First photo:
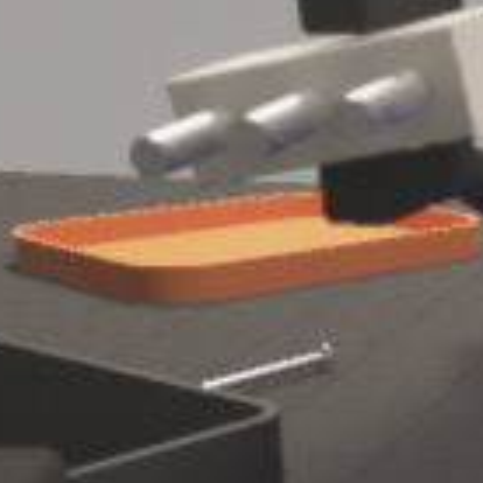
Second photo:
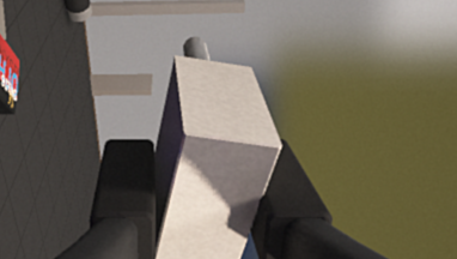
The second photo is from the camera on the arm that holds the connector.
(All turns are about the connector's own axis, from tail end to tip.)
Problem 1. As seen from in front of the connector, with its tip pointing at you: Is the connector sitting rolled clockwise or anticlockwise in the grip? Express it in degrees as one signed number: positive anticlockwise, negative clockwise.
10
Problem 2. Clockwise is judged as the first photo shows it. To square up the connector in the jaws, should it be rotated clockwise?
Yes
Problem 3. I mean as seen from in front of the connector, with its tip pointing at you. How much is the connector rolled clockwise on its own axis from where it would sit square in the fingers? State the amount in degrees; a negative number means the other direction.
-10
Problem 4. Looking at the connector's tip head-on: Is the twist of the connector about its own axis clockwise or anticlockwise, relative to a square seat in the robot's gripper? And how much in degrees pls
Anticlockwise, 10°
